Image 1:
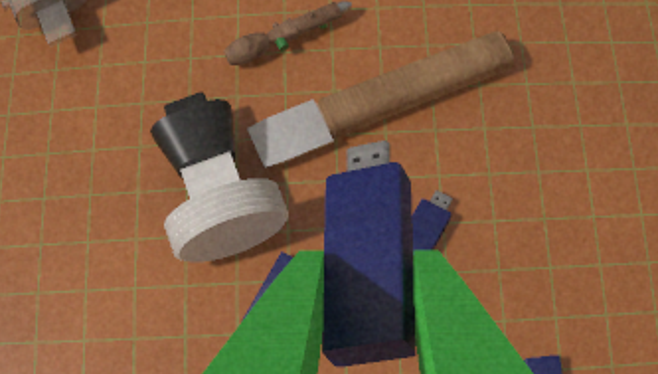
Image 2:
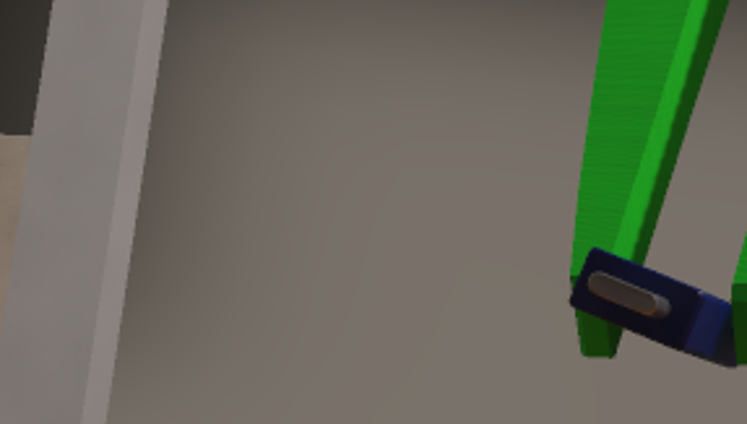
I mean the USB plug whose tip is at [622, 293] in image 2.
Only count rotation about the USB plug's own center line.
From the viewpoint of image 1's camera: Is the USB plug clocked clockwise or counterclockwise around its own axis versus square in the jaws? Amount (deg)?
19° counterclockwise
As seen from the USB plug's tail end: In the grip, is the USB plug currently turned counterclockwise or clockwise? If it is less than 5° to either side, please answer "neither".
Counterclockwise
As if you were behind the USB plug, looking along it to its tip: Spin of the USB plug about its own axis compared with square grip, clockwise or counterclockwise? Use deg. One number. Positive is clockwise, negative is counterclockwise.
-19
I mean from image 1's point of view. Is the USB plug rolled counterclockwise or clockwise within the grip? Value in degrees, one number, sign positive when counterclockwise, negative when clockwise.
19
